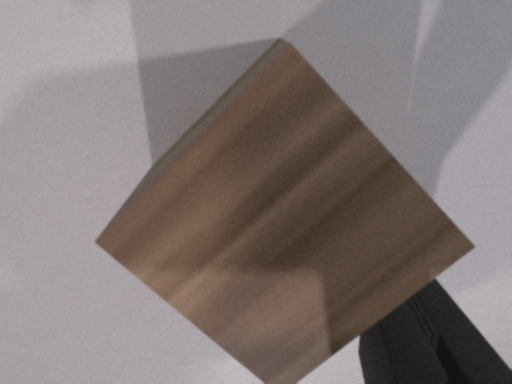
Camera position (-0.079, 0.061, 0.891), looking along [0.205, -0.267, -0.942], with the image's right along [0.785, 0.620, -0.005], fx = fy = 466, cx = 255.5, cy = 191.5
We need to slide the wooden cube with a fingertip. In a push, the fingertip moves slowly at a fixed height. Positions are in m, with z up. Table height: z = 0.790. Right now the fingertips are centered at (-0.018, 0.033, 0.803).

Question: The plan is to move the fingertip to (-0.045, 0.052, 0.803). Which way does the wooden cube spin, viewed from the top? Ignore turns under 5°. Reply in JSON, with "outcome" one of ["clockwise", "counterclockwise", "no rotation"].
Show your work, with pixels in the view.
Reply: The push goes from (394, 315) to (364, 179).
In the view, it goes mostly up.
The center of mass is at (279, 197). Projected to the push's height, it's at (277, 186).
The push's line passes right of the center of mass.
Pushing up, right of the center of mass, turns it counterclockwise.
Answer: {"outcome": "counterclockwise"}
